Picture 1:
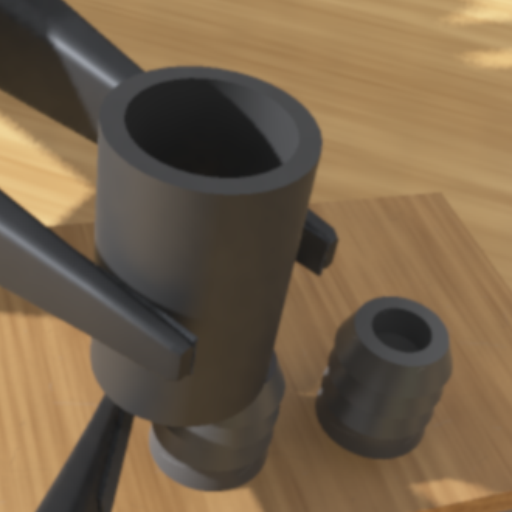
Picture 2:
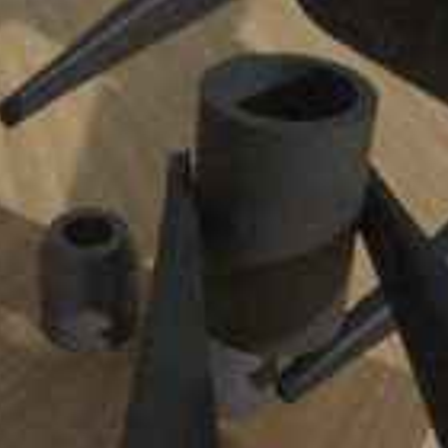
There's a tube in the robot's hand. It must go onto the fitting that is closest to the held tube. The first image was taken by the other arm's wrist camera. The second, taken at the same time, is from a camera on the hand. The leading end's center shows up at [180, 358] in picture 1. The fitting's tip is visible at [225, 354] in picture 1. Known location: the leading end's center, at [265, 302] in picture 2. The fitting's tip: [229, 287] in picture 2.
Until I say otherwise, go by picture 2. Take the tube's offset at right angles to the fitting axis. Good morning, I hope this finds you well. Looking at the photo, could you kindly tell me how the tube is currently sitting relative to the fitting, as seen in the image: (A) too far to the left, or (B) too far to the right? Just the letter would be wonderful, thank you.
B
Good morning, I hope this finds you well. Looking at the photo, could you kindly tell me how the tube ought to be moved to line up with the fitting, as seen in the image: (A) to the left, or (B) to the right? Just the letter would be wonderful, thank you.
A
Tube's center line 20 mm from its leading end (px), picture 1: [197, 236]
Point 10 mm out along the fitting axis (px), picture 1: [236, 298]
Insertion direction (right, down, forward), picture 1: [-0.16, 0.70, 0.70]
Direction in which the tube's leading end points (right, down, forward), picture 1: [-0.16, 0.70, 0.70]
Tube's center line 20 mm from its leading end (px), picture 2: [277, 185]
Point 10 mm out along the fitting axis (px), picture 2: [233, 232]
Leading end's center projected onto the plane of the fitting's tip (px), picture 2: [264, 303]
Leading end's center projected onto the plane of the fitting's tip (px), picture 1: [180, 359]
